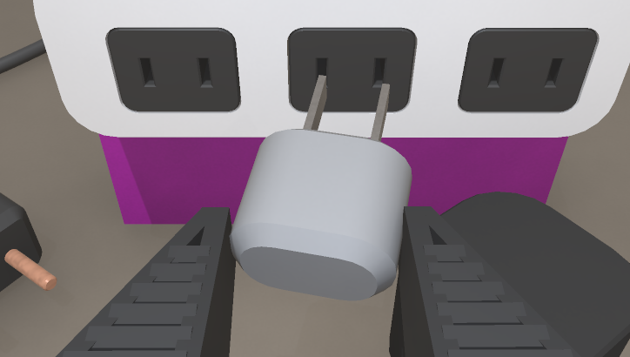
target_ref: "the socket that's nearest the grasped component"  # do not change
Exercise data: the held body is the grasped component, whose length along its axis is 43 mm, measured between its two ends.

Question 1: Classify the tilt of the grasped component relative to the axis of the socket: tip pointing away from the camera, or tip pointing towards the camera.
Towards
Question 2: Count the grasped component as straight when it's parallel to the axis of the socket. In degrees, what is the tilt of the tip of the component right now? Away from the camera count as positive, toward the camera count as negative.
-9°
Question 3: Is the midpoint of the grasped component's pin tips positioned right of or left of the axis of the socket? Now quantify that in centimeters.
0.0 cm
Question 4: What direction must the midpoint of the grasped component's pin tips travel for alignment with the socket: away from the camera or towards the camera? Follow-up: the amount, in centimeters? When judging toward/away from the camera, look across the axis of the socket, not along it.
Away, 0.5 cm
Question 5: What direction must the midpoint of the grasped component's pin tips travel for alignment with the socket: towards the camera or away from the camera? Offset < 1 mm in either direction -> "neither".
Away
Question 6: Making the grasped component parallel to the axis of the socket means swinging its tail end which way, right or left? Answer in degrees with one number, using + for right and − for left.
+13
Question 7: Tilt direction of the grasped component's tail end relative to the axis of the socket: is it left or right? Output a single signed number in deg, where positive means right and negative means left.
-13
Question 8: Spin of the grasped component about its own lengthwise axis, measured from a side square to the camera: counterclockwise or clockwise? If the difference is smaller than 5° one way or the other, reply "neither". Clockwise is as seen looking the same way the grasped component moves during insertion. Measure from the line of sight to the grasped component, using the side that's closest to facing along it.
Counterclockwise
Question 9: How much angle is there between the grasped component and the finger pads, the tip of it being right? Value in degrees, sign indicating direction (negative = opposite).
+12
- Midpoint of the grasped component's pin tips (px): [354, 89]
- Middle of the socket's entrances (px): [350, 72]
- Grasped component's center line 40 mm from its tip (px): [312, 257]
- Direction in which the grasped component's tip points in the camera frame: [0.21, -0.80, 0.56]
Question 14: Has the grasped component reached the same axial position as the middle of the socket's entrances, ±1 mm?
No
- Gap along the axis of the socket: 1.3 cm
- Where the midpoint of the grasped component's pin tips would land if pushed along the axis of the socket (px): [351, 54]
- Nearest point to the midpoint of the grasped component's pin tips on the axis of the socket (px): [353, 109]
